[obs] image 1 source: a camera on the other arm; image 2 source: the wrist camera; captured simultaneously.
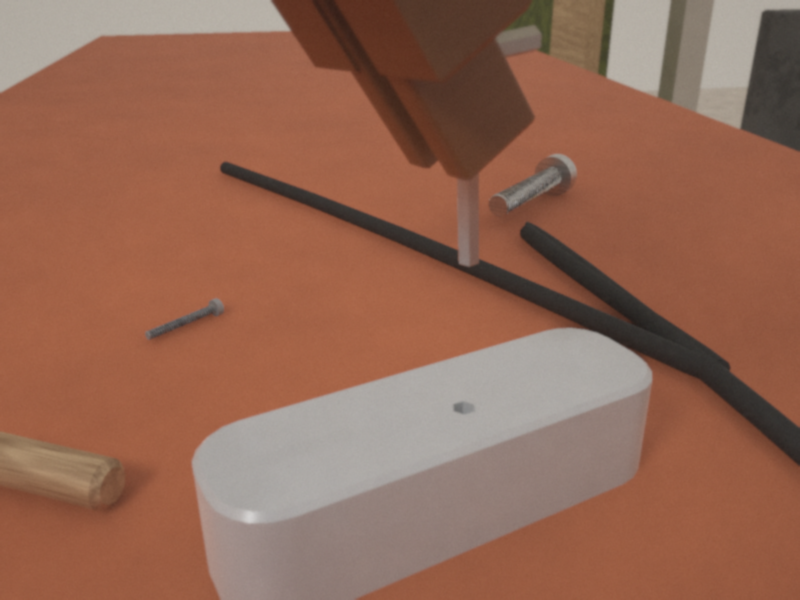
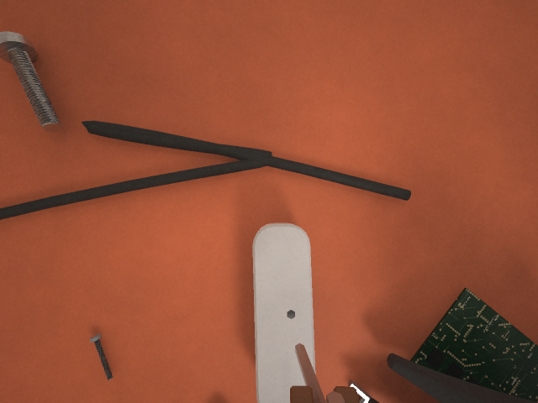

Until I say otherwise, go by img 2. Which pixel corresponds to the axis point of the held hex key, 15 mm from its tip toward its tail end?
(309, 377)
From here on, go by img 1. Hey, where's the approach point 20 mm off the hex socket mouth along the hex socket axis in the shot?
(466, 319)
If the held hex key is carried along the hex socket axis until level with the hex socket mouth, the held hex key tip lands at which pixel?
(463, 407)
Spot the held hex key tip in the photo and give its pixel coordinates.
(468, 261)
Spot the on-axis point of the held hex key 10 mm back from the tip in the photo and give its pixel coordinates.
(468, 212)
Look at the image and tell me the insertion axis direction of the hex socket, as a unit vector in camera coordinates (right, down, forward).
[0.01, 0.90, 0.43]
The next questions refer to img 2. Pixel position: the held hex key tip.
(299, 347)
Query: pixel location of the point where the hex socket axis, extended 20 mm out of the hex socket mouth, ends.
(295, 332)
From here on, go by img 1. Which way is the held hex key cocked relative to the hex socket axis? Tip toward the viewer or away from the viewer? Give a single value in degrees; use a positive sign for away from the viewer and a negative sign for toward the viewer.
+8
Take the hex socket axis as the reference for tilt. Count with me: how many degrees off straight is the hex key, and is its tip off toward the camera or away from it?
8 degrees, away from the camera.
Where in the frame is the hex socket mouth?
(463, 407)
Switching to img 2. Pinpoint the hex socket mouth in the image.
(291, 314)
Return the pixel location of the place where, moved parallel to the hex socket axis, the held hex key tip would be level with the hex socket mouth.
(291, 314)
